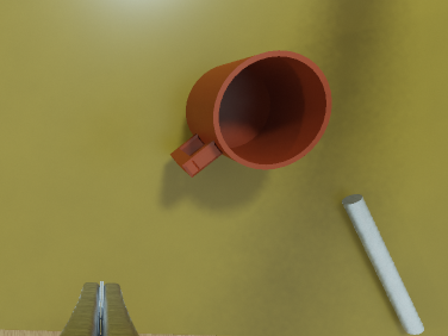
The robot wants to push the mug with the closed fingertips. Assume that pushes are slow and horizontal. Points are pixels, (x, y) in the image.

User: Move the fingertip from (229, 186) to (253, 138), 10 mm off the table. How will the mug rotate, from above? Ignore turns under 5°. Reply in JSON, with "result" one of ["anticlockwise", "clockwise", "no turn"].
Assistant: {"result": "anticlockwise"}

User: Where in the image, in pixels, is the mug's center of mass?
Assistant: (237, 115)
